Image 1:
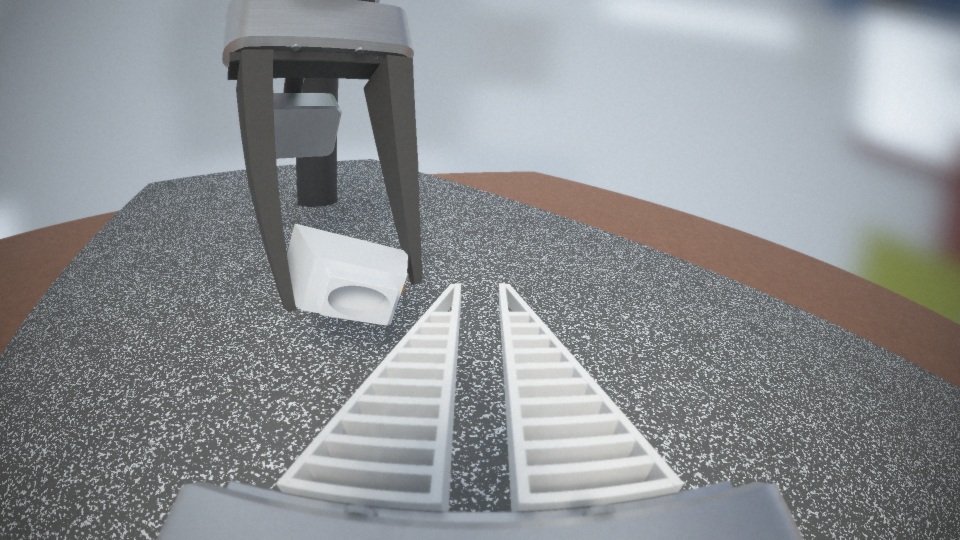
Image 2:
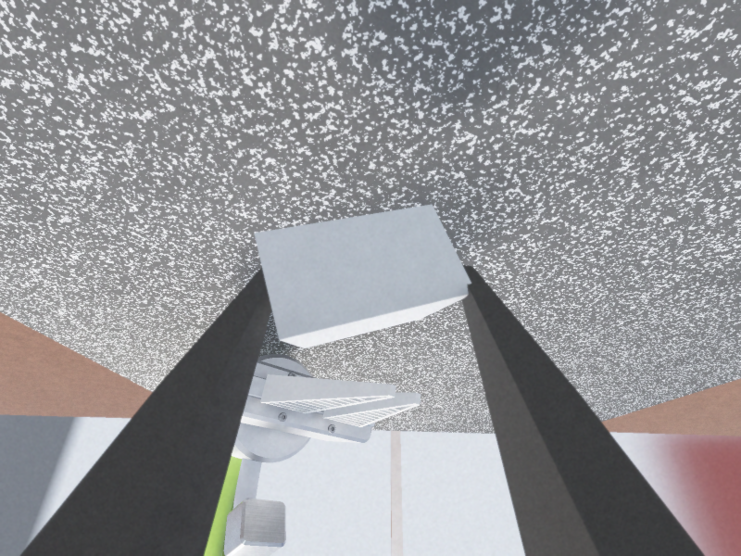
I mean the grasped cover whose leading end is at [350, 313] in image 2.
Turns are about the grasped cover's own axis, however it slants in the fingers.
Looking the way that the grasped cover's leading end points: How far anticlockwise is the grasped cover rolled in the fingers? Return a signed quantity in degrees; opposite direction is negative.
19
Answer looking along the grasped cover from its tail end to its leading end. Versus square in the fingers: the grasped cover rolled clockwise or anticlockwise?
anticlockwise
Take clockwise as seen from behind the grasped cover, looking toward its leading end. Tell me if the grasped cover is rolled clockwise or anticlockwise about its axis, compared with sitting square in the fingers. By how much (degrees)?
anticlockwise, 19°
